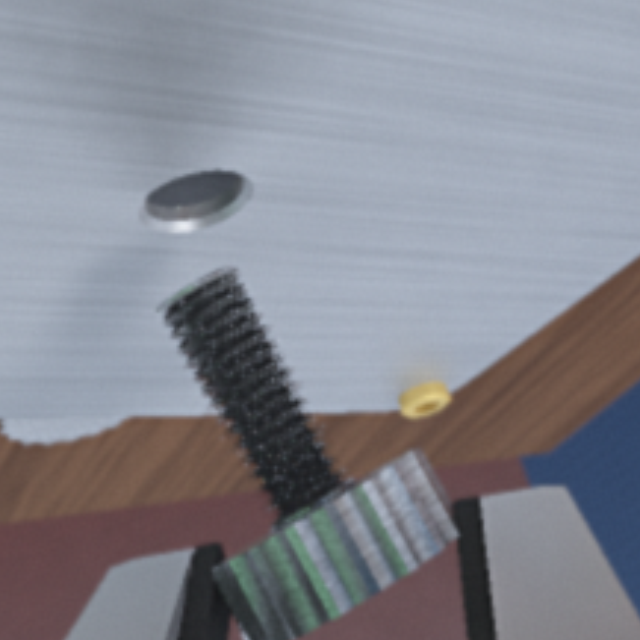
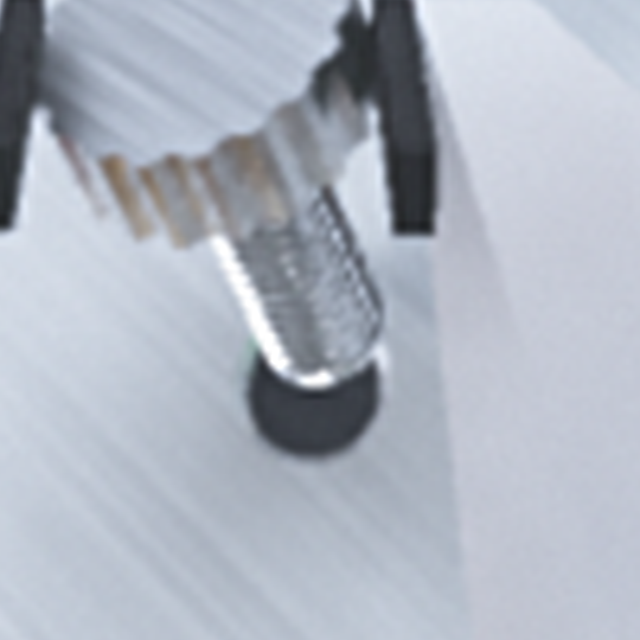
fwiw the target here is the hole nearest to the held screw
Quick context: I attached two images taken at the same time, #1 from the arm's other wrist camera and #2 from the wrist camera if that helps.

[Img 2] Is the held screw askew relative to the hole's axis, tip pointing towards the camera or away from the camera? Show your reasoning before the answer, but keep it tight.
If it were straight, the held screw would be seen about 21° from end-on
It's seen about 42° from end-on
Its tail end leans 42 - 21 = 21° away from the camera, so its tip points towards the camera
Final answer: Towards

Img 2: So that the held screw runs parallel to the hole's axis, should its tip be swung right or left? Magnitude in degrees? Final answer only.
Left, 6 degrees
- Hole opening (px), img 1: (196, 202)
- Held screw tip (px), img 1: (196, 287)
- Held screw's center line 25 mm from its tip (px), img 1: (346, 565)
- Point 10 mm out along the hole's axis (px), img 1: (223, 307)
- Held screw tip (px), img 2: (329, 332)
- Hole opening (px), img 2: (312, 384)
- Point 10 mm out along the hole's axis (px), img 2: (294, 326)
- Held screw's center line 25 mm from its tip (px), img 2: (199, 54)
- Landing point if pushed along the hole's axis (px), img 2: (341, 373)
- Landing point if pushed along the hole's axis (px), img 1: (177, 211)

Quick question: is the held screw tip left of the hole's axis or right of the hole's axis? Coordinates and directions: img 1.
Left

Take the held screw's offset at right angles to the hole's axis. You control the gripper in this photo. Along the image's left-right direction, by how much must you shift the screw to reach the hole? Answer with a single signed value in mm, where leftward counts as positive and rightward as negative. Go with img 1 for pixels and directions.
-1.7 mm
